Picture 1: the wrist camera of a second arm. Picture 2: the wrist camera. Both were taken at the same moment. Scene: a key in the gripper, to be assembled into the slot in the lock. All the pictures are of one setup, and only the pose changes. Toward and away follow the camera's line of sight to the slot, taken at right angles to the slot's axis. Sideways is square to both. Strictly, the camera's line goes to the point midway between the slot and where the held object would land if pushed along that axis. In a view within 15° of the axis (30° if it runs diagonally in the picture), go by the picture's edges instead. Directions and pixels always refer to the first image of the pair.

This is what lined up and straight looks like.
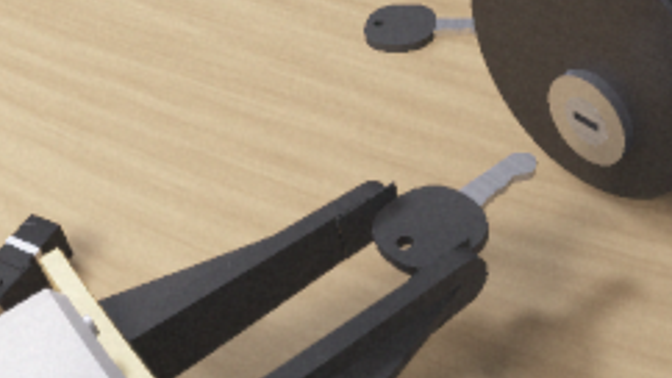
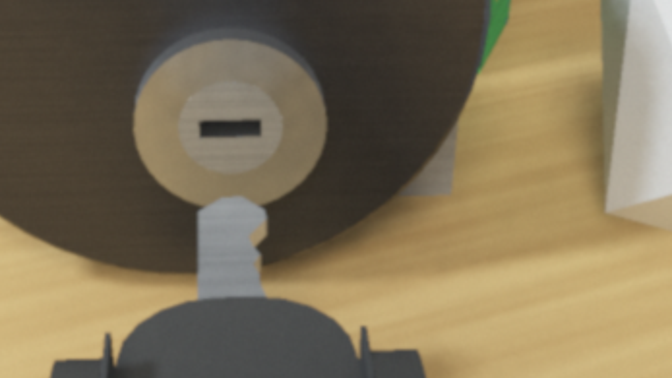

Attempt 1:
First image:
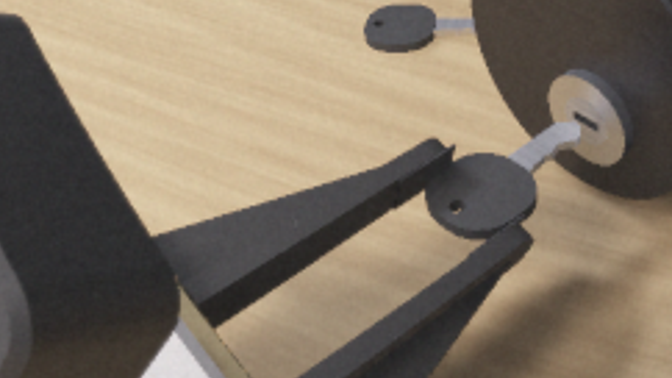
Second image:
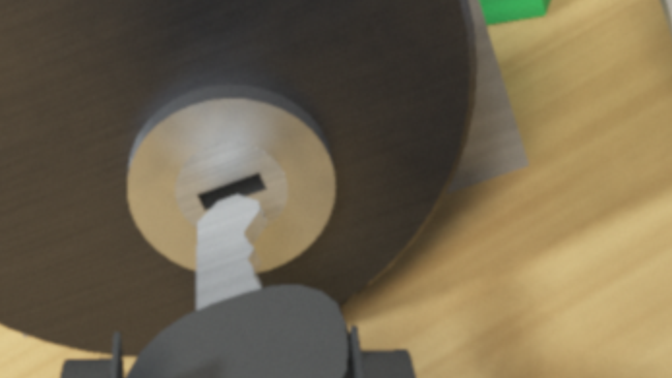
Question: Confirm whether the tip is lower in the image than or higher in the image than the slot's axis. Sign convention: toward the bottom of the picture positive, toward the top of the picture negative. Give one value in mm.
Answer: 0.0
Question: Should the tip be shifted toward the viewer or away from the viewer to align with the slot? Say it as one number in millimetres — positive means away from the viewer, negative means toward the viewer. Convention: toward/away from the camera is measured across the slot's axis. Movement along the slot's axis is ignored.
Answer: 0.0
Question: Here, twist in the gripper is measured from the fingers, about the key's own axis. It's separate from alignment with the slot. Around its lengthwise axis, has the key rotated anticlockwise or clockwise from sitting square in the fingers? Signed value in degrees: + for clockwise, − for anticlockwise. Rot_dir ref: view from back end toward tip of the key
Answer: -21

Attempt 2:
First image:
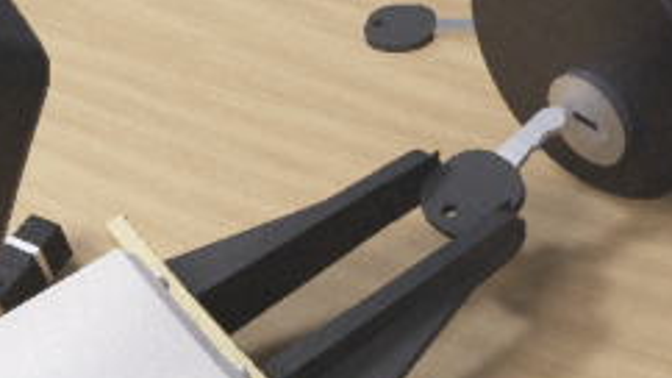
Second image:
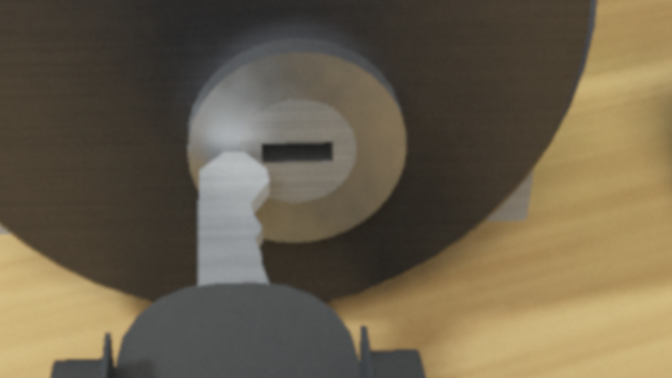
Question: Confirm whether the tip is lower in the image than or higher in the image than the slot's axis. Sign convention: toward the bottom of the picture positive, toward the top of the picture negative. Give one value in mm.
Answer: -5.5
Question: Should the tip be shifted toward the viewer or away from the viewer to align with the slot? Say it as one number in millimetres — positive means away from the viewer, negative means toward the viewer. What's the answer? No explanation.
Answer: -5.3
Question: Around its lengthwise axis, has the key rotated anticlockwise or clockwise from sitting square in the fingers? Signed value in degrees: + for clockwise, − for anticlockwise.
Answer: 0

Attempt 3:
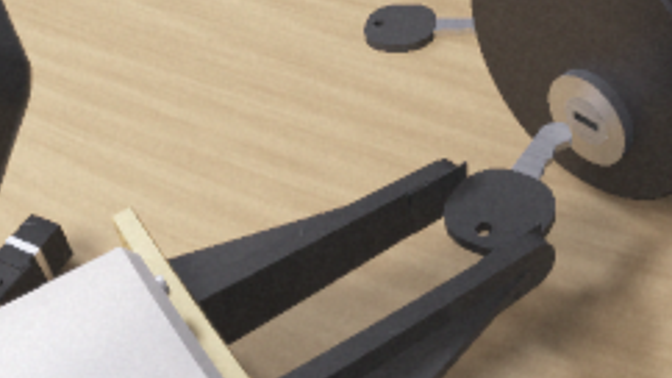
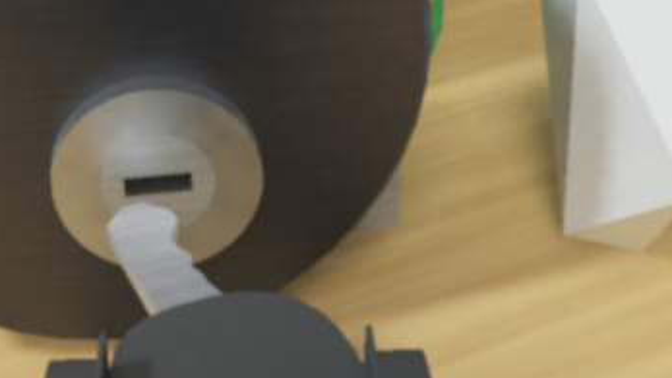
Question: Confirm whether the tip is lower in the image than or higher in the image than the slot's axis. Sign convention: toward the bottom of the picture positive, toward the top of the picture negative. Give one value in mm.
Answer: -2.1
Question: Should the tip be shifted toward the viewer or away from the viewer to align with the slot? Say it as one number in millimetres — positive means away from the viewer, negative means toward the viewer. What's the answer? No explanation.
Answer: -2.8
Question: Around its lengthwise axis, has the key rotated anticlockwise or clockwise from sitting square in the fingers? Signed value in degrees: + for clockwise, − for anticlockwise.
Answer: 0

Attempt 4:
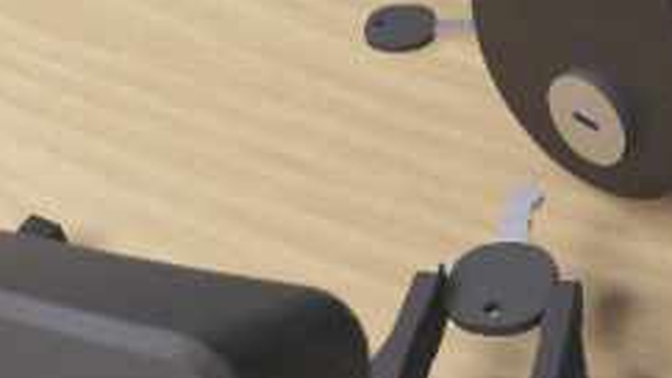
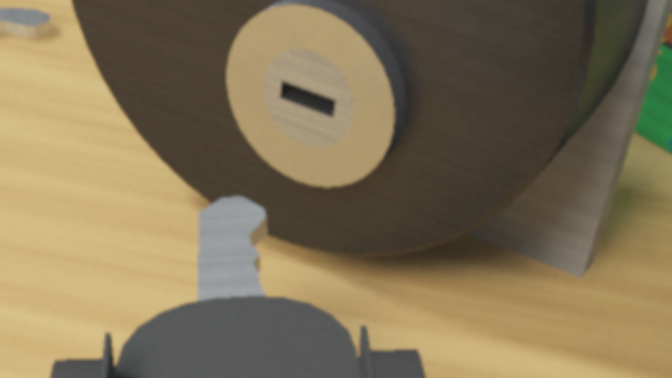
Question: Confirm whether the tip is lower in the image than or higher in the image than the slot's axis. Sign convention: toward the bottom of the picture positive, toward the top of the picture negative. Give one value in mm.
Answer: 5.1
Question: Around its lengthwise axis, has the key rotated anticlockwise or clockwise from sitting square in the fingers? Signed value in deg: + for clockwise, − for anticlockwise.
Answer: -2
